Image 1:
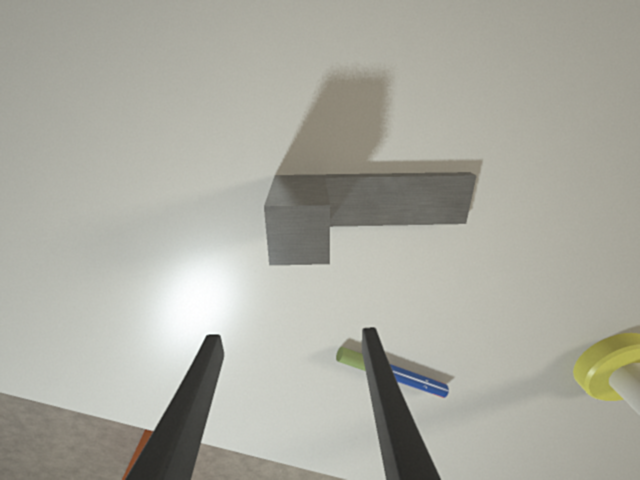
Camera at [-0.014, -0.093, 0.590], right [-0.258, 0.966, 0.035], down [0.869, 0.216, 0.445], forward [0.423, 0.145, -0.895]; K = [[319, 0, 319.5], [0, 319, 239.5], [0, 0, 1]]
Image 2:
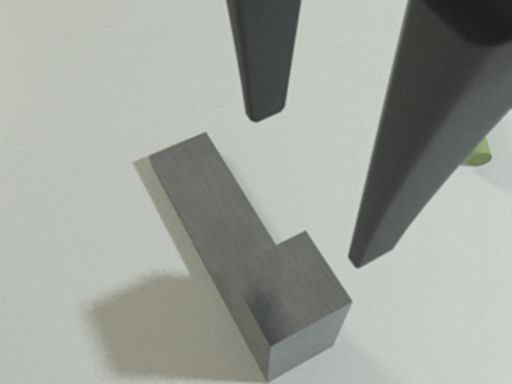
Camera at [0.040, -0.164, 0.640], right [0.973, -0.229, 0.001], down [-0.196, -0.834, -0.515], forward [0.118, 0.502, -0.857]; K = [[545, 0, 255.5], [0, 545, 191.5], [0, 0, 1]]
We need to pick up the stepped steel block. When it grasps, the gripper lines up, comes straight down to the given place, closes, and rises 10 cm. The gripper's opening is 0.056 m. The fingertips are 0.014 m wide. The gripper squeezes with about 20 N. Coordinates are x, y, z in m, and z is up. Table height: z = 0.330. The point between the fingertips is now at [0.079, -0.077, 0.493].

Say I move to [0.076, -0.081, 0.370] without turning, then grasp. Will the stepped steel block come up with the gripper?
Yes
